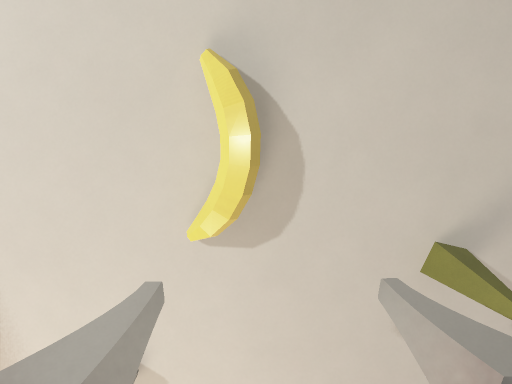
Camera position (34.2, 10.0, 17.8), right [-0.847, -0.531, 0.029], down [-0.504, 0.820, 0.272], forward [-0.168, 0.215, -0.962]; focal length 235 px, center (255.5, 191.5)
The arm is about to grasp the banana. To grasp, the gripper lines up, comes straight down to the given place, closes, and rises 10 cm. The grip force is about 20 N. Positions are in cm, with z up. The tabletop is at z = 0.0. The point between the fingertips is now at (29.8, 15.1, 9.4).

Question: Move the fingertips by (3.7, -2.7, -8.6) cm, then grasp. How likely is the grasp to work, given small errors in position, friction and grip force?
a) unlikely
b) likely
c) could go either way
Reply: b

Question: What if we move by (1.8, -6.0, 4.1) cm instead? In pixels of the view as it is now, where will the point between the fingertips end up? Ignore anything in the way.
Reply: (391, 156)

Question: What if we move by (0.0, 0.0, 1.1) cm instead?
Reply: (275, 308)

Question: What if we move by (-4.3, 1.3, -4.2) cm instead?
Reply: (312, 290)

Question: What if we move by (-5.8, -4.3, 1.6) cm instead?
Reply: (480, 302)
